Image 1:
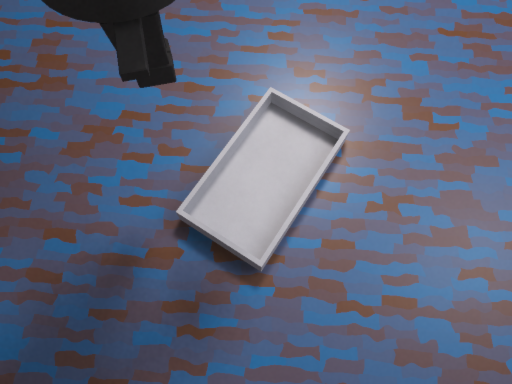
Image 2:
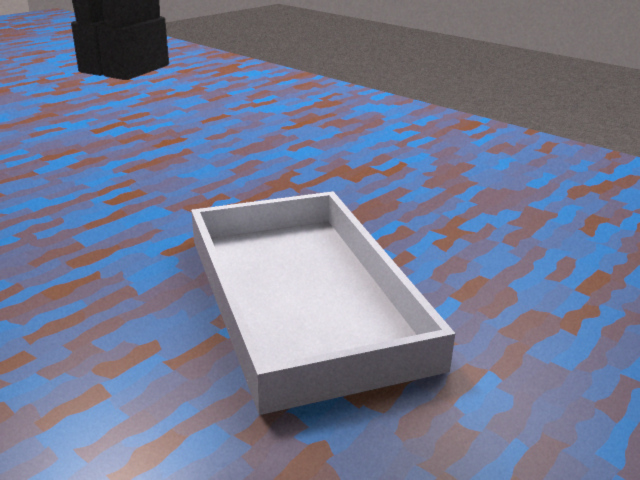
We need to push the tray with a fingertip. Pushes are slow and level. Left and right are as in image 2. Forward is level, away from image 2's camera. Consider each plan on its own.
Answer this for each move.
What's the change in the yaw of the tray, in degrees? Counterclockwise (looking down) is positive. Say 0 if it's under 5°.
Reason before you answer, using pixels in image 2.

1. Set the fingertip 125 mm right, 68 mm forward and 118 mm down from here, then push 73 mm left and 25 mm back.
Center of mass: [303, 287]
Path: [423, 263] to [282, 287]
Looking along the push, its line passes 1 mm right of the center of mass.
That leaves almost no lever to turn it.
Answer: 0

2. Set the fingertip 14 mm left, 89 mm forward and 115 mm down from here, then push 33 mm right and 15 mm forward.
Center of mass: [303, 287]
Path: [165, 236] to [228, 224]
Looking along the push, its line passes 72 mm left of the center of mass.
Pushing on the left turns it clockwise.
Answer: -17

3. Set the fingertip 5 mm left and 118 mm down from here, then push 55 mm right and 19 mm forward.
Center of mass: [303, 287]
Path: [146, 340] to [275, 316]
Looking along the push, its line passes 21 mm right of the center of mass.
Pushing on the right turns it counterclockwise.
Answer: 17
